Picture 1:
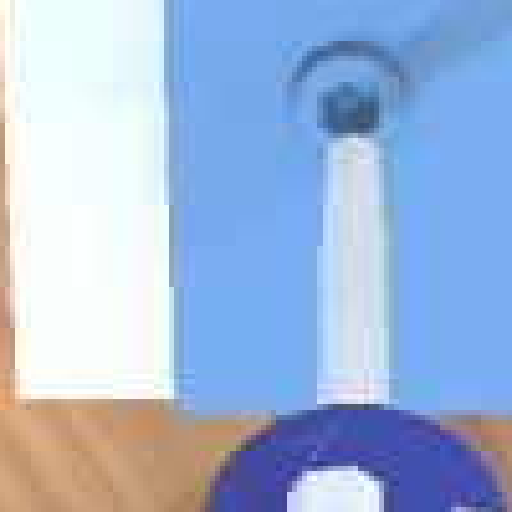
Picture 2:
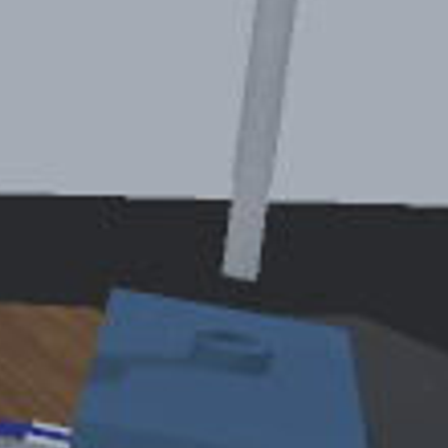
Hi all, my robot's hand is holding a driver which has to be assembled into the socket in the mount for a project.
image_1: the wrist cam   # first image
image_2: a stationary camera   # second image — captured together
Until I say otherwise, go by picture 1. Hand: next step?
It's lined up and straight, so push it straight in.
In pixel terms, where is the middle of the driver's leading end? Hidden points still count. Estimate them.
(353, 158)
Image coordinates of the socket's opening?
(349, 111)
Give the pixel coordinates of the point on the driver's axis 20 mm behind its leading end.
(353, 315)
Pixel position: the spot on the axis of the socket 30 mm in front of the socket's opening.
(348, 343)
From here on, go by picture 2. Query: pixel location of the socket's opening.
(233, 338)
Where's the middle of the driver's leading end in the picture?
(239, 276)
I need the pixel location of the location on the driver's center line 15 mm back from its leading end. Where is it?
(258, 136)
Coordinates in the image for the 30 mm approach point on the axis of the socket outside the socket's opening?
(271, 59)
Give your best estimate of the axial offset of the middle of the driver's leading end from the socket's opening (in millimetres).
7
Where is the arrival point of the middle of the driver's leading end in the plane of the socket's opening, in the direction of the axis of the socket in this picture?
(230, 337)
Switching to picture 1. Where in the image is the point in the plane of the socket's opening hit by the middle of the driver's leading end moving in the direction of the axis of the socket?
(353, 113)
